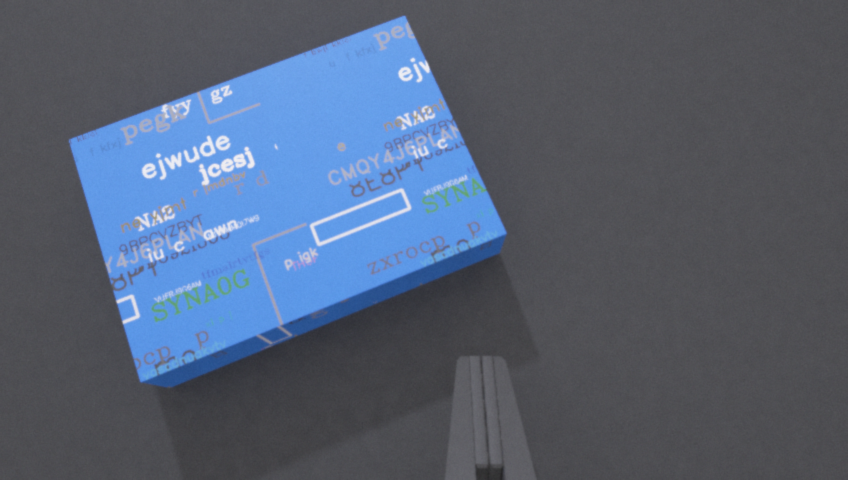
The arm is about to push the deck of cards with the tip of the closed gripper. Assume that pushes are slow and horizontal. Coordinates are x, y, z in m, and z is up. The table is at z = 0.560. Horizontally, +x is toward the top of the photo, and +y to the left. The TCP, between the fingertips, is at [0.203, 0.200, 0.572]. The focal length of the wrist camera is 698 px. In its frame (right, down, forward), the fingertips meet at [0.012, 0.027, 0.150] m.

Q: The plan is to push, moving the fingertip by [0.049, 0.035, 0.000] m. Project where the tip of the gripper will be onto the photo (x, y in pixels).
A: [325, 153]

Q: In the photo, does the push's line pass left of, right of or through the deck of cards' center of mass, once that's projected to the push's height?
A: Right of it

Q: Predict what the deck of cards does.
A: It slides, and turns counterclockwise by about 20° (seen from above).

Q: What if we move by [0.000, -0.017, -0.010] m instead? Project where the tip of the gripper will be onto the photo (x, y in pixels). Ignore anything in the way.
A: [552, 367]

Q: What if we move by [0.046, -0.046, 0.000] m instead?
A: [674, 163]

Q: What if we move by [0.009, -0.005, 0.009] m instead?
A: [505, 316]
